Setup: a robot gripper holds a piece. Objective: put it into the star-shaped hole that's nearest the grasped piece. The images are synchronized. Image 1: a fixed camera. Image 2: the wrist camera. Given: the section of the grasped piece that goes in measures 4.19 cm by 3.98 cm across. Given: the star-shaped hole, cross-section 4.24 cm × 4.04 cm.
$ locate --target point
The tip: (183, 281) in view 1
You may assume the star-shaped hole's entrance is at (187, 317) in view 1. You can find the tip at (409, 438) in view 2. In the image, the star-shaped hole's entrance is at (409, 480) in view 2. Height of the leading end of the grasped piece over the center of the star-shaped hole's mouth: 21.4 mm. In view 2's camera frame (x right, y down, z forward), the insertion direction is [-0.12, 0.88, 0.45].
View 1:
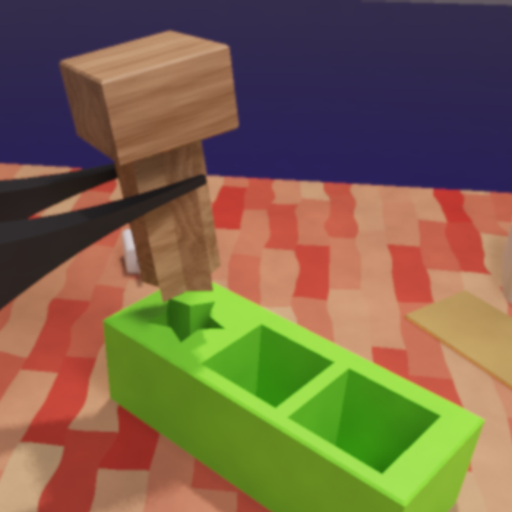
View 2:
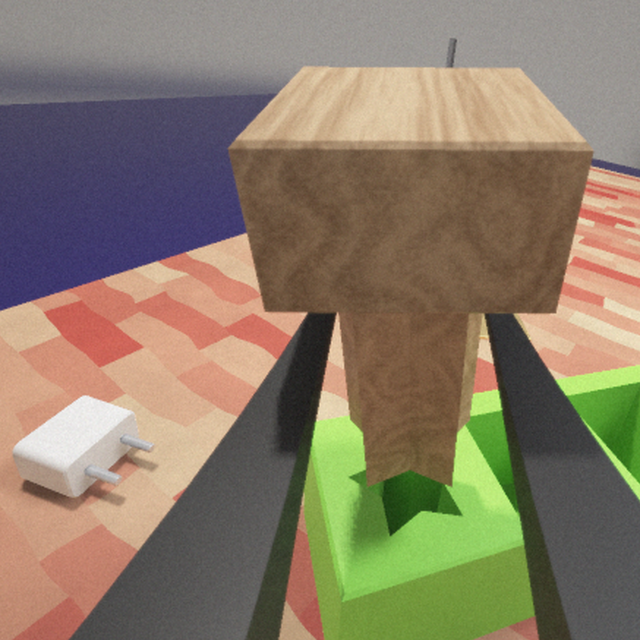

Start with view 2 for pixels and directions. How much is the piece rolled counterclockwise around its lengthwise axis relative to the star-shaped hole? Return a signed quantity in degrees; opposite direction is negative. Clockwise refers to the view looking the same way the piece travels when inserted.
-19.5
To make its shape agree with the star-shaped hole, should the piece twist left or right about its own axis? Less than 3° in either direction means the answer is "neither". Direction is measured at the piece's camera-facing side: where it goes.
Right
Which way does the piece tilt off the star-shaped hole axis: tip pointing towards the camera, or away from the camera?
Away
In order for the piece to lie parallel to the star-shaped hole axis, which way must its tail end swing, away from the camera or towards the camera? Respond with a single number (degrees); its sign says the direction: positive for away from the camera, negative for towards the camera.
8.1
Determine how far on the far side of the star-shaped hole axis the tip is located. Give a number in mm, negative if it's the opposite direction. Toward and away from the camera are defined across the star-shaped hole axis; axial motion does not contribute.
-1.0
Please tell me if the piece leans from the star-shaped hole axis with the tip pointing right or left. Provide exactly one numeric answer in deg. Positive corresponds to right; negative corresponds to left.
5.4
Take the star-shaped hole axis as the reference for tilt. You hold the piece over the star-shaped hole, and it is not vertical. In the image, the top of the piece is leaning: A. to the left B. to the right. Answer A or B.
A
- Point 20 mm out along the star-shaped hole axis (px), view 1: (187, 286)
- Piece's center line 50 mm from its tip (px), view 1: (166, 190)
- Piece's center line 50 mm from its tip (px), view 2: (410, 327)
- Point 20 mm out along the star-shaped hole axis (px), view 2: (416, 440)
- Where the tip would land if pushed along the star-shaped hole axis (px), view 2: (403, 481)
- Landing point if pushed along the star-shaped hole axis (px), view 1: (183, 316)
